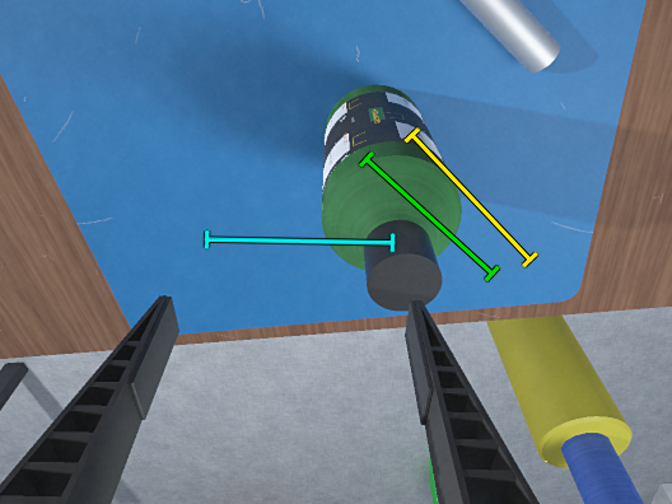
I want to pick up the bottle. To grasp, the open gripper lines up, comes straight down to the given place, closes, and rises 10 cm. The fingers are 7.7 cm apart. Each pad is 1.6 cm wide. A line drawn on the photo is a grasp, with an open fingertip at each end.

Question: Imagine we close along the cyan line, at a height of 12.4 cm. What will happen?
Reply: A finger hits the bottle on the way in.
